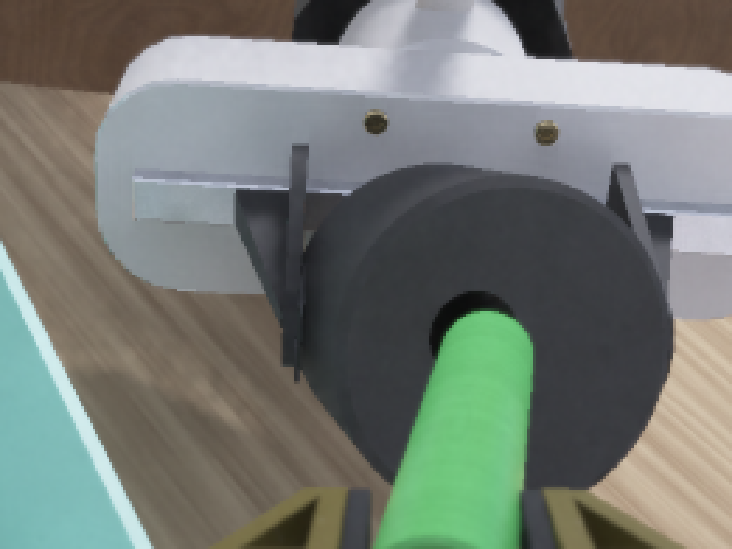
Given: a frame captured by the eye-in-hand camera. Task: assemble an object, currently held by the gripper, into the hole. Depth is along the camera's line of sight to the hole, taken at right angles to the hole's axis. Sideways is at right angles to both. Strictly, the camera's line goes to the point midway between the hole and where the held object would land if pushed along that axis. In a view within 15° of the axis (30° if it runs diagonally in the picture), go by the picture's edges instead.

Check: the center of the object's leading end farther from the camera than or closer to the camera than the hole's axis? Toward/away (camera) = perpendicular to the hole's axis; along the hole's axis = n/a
Closer

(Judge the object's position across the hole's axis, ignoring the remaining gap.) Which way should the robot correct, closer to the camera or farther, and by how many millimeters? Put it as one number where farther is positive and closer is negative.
+3.1 mm

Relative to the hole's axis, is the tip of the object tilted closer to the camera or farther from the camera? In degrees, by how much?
Farther, 14.7 deg

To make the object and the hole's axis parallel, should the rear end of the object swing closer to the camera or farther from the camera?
Farther

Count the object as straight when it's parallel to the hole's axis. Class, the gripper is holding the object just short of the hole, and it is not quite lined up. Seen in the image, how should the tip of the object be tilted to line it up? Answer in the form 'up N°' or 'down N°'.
down 14.6°

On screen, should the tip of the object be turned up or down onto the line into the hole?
down
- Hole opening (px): (474, 337)
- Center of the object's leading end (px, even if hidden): (486, 355)
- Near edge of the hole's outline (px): (436, 314)
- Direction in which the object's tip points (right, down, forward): [0.15, -0.30, 0.94]
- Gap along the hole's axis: 0.0175 m
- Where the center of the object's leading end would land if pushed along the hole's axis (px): (453, 334)
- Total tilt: 20.6 deg
